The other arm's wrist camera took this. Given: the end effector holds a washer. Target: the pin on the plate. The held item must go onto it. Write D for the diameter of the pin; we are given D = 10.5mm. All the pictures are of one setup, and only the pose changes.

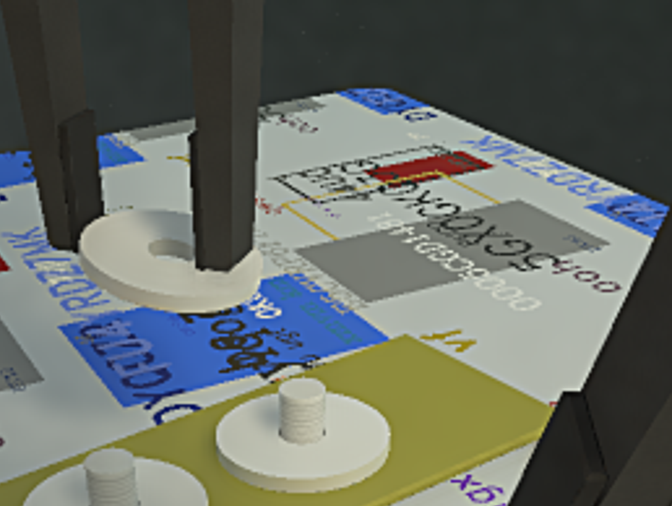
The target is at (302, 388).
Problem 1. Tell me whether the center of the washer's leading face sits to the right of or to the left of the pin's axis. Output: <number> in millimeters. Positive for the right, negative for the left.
-29

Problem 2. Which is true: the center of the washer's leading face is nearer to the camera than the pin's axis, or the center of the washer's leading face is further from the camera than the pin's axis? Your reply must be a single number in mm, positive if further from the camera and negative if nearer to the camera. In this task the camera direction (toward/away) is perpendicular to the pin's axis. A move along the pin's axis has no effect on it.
+8

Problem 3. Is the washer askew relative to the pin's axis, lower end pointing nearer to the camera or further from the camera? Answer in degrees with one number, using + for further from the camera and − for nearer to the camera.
+4

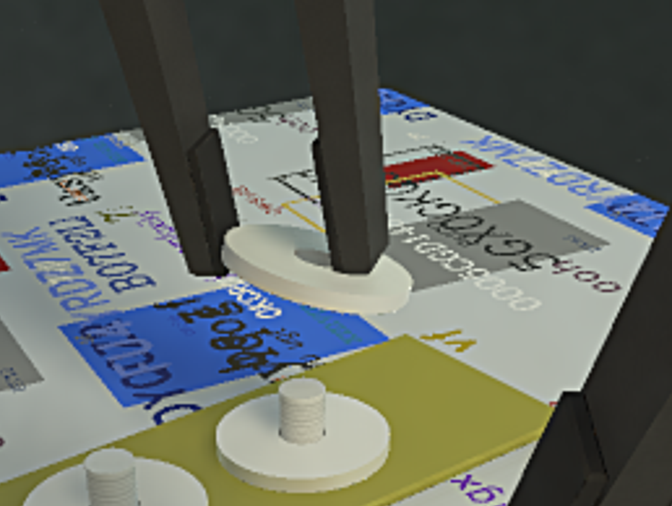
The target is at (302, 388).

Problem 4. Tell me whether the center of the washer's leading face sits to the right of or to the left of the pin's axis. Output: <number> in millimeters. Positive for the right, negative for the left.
+3

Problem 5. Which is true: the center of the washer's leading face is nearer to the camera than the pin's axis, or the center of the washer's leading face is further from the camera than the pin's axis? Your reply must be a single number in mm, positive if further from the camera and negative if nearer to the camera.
-3

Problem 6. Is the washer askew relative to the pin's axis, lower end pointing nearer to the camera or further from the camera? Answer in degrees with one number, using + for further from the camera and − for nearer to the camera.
-5

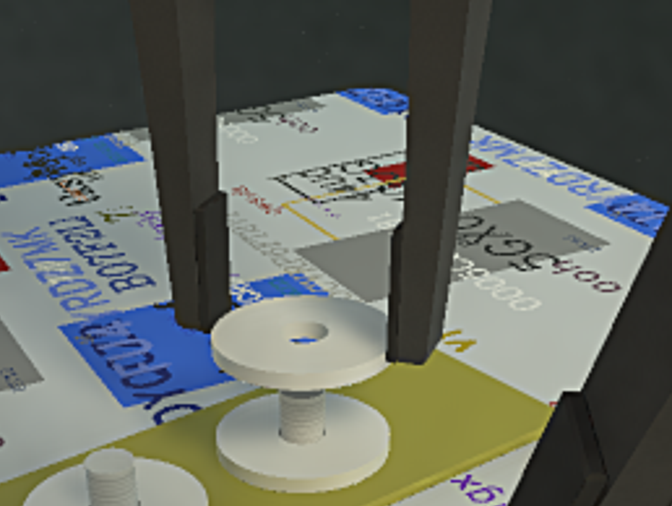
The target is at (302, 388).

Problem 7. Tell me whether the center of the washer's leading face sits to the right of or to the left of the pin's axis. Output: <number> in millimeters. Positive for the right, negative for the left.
0

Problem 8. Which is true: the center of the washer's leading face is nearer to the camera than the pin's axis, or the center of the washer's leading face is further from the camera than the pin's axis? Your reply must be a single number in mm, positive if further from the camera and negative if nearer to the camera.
-3

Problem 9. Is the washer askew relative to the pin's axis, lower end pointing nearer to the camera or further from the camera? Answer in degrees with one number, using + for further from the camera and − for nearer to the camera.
-1

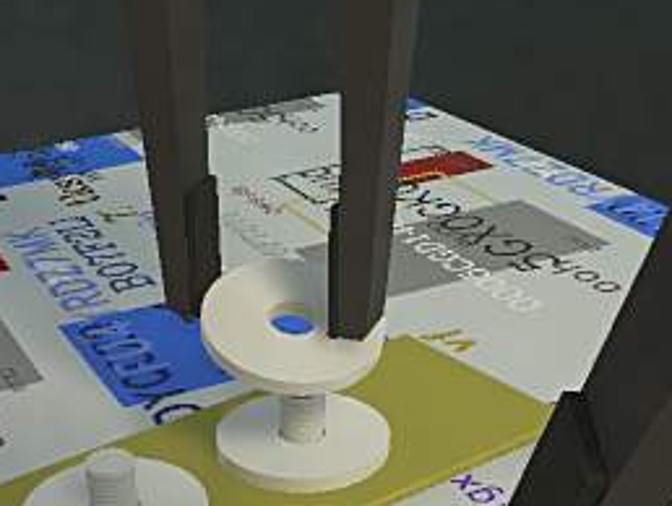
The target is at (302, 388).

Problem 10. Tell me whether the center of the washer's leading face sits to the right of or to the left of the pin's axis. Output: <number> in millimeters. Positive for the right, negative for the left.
-2

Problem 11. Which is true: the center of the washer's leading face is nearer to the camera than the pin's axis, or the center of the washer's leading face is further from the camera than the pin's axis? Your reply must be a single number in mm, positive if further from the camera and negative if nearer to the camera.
0

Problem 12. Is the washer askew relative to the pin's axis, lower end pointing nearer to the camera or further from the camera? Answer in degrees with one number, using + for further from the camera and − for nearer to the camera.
+16

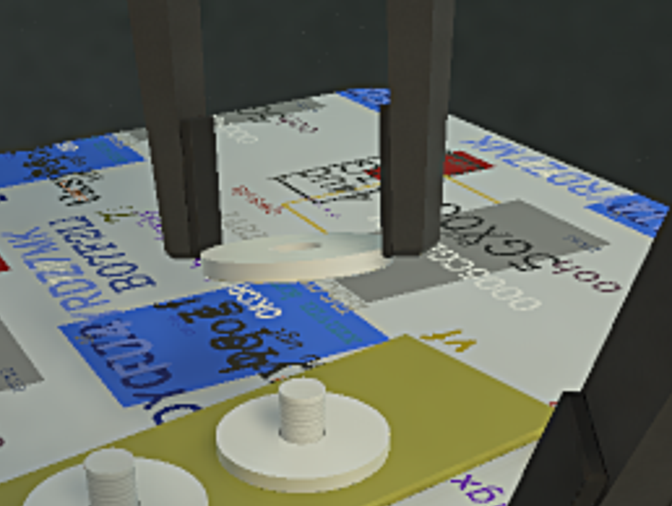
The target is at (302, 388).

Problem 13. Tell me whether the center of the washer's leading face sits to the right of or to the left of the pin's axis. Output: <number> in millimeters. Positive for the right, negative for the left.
-1

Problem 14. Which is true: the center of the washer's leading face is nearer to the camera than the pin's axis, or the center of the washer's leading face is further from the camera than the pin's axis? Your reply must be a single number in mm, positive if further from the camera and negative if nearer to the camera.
-2

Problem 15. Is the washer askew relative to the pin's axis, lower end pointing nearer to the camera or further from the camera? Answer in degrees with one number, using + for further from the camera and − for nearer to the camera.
-14

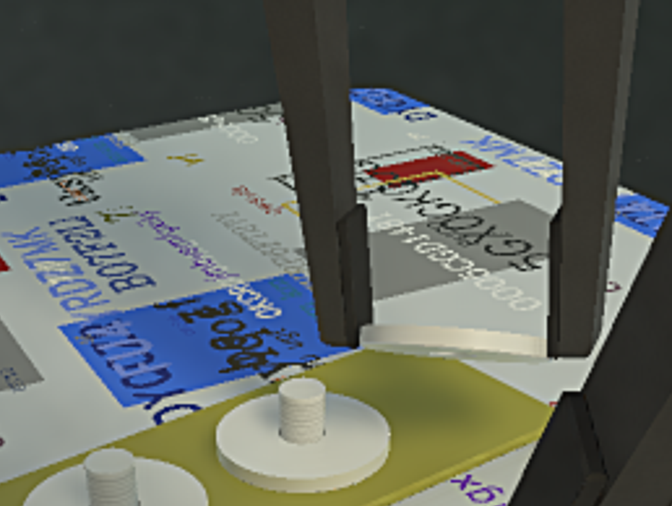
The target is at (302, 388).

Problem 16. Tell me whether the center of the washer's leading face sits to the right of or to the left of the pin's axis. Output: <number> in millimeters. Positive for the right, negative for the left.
+33

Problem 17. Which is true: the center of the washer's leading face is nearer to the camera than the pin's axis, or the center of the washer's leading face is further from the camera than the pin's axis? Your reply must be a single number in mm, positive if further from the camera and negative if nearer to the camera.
-5

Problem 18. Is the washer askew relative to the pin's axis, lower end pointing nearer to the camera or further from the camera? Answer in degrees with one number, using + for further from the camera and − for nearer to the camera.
-29

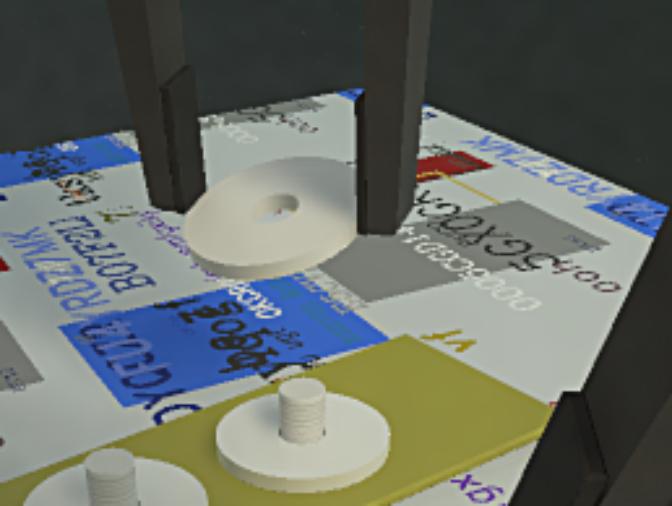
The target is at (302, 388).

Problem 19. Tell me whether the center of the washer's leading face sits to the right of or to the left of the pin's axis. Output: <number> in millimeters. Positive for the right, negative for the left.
-5

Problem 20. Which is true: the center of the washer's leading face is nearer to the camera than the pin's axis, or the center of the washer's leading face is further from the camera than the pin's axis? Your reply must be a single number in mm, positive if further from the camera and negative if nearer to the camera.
+11

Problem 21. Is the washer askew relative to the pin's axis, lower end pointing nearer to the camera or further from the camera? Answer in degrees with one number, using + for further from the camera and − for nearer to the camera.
+12
